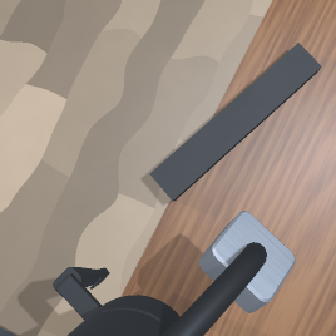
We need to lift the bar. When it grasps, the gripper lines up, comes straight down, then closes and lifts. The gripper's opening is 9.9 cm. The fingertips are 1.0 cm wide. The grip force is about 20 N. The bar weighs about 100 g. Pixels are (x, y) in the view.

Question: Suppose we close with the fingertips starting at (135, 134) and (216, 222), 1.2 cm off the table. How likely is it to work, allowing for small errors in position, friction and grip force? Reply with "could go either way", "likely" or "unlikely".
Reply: likely
